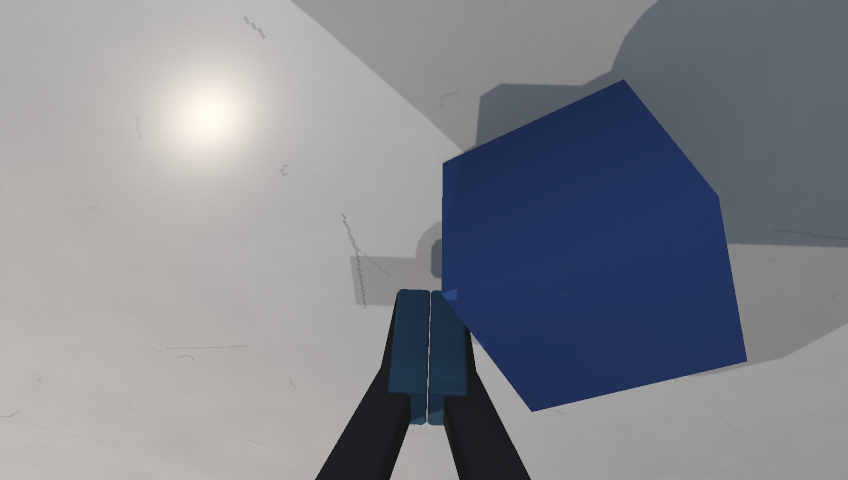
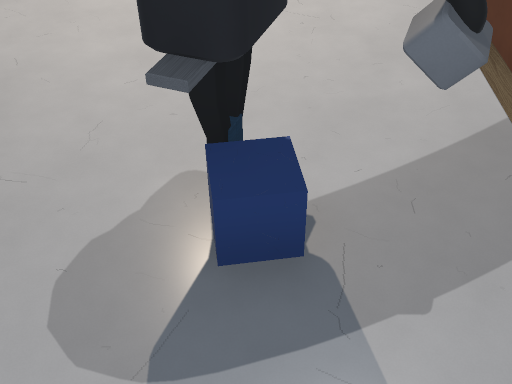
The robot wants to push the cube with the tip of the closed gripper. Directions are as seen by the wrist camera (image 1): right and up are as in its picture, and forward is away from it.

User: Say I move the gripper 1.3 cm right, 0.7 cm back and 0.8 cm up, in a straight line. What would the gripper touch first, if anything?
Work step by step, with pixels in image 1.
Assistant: Path of the gripper's tip: (430, 307) to (480, 282)
Height above the table: 1.4 cm to 1.4 cm
After 0.7 cm, a finger hits the cube at (514, 386).
Answer: The cube
